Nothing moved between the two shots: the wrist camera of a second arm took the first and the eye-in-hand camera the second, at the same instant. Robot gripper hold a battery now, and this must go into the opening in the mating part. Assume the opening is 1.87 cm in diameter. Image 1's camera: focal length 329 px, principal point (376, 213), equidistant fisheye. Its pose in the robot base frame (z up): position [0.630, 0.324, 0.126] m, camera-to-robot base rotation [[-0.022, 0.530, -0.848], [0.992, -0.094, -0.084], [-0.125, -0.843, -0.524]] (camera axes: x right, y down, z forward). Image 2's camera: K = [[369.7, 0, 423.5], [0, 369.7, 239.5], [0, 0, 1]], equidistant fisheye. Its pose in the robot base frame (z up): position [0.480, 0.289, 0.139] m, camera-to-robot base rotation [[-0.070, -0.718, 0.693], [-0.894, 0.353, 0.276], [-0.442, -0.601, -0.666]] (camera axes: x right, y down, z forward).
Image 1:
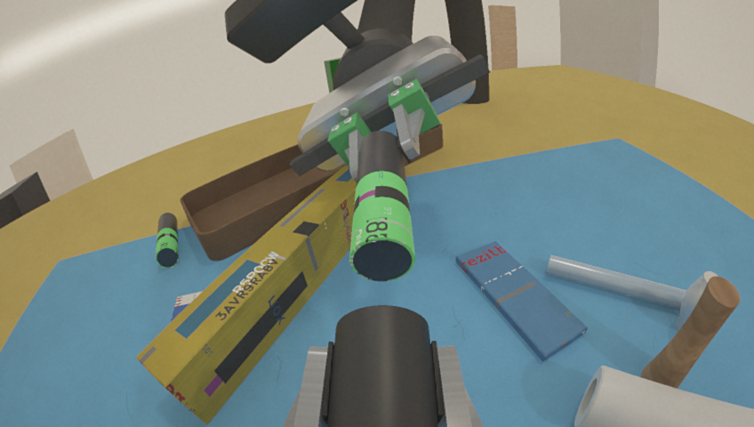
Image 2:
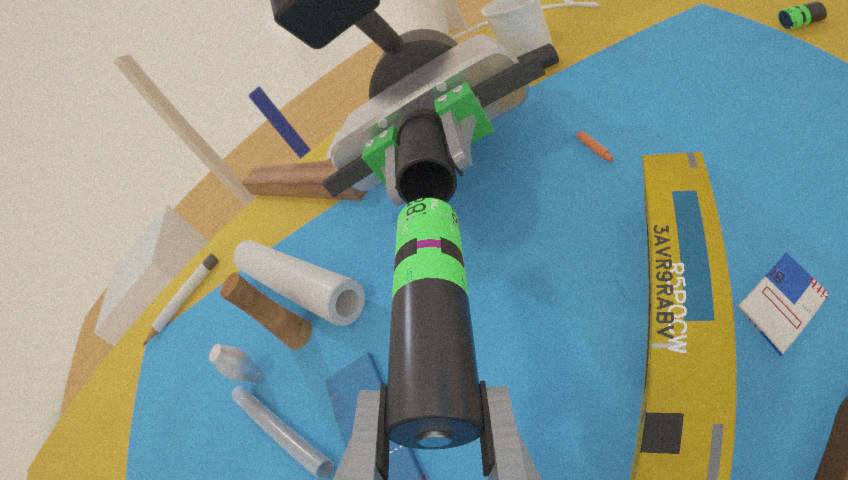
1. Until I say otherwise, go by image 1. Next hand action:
It's lined up and straight, so guide it straight in.
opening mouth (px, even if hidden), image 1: (382, 330)
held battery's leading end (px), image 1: (382, 262)
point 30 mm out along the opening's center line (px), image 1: (381, 241)
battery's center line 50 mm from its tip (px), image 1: (381, 167)
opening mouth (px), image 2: (426, 184)
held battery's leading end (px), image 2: (427, 222)
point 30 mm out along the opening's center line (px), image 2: (428, 239)
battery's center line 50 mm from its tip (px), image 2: (432, 368)
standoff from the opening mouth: 21.9 mm
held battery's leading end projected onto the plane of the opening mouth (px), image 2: (426, 185)
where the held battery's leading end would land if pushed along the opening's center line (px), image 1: (382, 330)
